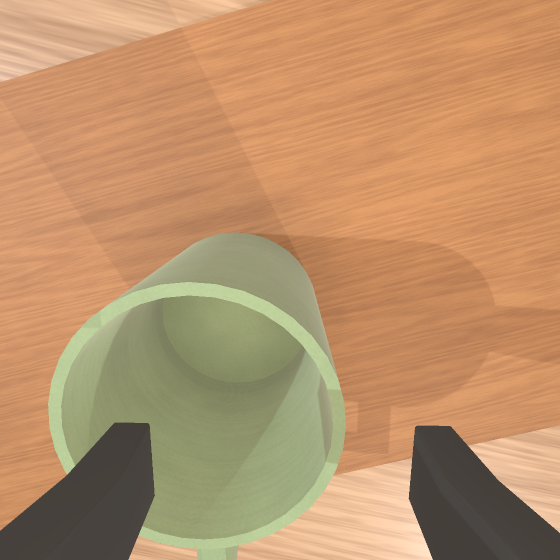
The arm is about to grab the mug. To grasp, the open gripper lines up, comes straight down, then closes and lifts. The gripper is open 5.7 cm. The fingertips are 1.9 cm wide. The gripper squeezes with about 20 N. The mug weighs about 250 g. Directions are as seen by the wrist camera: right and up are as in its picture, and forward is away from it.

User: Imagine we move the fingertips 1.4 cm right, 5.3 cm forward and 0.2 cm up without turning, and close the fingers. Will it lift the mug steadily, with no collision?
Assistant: Yes.

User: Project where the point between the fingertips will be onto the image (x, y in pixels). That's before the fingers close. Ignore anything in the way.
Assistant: [321, 390]

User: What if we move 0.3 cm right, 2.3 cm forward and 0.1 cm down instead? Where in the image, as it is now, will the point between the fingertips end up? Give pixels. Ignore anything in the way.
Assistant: [290, 430]

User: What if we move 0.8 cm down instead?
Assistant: [281, 499]
